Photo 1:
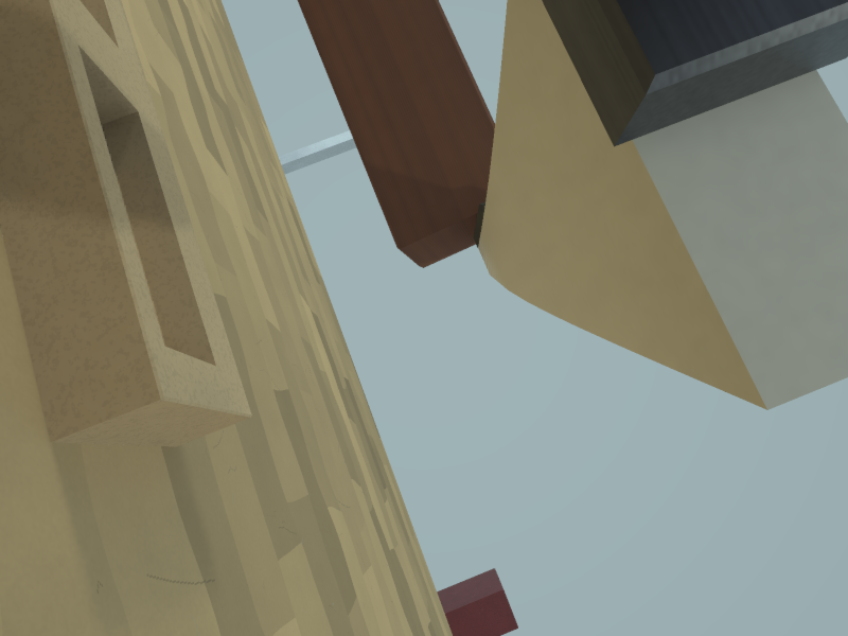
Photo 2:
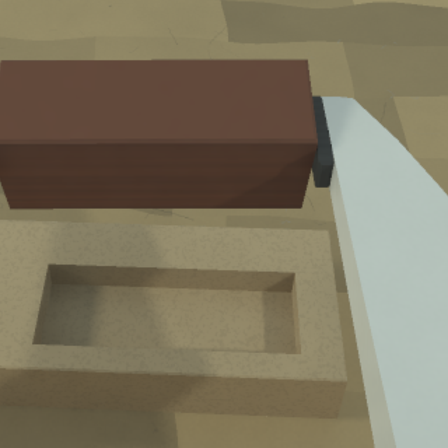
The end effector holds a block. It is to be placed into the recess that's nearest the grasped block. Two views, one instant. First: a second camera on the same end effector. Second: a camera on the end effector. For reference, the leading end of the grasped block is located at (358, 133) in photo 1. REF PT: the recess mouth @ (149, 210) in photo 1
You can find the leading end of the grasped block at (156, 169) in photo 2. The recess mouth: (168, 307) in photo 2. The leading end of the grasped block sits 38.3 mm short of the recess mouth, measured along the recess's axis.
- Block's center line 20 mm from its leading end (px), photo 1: (459, 82)
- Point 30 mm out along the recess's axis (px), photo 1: (314, 149)
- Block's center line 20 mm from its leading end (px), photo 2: (153, 105)
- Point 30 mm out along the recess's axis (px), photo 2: (167, 214)
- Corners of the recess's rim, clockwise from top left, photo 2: (48, 263), (294, 272), (301, 354), (32, 344)
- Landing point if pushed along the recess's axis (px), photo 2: (160, 292)
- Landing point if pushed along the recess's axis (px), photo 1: (156, 208)

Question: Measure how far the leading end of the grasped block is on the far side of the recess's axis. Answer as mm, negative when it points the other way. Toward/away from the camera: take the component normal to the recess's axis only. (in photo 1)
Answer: 4.1

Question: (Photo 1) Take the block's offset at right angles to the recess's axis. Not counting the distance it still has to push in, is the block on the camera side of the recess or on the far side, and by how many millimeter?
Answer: On the far side, 4.1 mm.

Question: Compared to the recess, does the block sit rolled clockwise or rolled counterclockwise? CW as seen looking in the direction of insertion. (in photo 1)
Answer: Counterclockwise

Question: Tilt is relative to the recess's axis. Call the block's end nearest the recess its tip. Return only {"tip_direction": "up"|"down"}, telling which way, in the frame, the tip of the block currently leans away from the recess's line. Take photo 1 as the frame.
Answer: {"tip_direction": "down"}

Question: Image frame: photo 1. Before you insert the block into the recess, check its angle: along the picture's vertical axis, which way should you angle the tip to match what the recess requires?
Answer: Up

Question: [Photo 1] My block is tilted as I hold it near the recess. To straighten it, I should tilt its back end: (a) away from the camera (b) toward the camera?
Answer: a

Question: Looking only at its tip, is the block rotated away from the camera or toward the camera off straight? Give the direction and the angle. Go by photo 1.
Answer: Away from the camera, 10°
